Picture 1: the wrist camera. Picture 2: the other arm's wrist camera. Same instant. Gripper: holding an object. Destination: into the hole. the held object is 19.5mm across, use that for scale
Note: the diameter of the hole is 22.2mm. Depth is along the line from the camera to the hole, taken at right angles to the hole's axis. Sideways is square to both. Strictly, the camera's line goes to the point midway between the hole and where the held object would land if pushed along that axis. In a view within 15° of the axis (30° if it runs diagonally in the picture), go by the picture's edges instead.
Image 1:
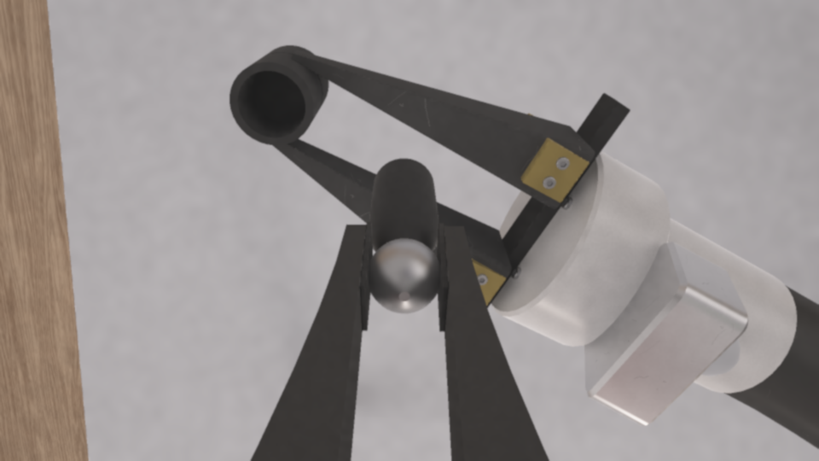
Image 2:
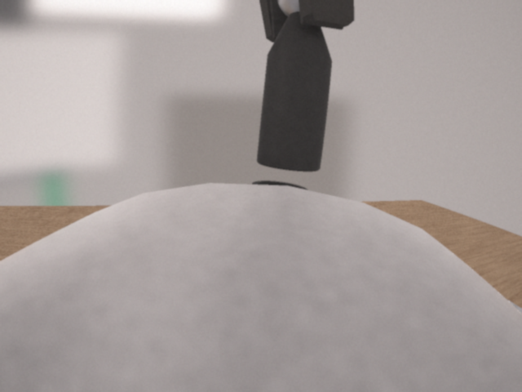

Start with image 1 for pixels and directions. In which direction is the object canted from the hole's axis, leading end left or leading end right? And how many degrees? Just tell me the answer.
Left, 1.0°

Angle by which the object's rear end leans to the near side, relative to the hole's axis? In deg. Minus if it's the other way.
-0.6

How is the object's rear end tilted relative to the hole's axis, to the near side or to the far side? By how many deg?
Far side, 0.6°

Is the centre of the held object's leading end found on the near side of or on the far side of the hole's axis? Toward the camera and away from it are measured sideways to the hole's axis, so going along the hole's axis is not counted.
Far side

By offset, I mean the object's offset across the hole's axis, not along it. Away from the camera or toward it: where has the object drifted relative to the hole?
Away from it
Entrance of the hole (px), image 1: [271, 105]
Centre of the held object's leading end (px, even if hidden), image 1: [403, 186]
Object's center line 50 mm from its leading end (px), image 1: [404, 265]
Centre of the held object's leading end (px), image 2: [288, 165]
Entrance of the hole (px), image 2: [280, 186]
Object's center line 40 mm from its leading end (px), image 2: [301, 37]
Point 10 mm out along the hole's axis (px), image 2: [282, 166]
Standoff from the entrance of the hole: 1.63 cm
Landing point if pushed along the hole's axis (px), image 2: [281, 216]
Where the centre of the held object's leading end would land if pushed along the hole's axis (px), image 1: [404, 169]

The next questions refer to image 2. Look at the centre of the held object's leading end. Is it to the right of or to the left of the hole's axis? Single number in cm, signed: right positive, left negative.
0.20

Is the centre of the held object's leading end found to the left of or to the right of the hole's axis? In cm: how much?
Right, 0.20 cm
